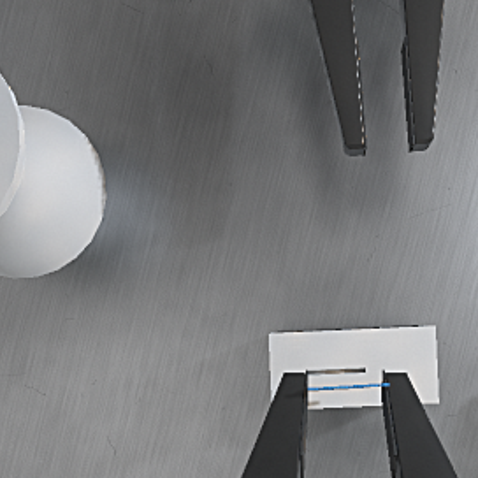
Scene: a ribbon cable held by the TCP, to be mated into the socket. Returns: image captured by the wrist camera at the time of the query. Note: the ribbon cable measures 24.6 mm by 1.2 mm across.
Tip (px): (337, 388)
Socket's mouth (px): (336, 371)
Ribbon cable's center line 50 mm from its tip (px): (346, 386)
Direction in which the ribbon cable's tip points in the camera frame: [-0.05, 0.11, 0.99]
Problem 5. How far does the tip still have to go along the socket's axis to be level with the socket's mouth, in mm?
Can't tell exactly from nearly end-on: roughly 7 to 33 mm. A side view would settle it.
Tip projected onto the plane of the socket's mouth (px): (337, 384)
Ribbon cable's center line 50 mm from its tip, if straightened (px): (339, 405)
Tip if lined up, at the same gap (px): (336, 375)
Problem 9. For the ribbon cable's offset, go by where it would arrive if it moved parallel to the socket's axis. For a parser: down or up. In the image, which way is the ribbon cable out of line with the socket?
down
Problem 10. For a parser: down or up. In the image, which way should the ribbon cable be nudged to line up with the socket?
up
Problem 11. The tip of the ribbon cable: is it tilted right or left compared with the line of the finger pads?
Left
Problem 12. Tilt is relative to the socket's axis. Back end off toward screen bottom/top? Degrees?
Toward screen top, 7°
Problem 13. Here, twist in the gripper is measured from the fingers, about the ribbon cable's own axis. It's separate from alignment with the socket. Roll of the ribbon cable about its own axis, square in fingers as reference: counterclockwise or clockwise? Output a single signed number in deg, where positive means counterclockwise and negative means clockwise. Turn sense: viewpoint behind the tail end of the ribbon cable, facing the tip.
+3
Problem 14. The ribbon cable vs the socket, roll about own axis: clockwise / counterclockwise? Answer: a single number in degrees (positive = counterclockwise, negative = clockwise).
+1
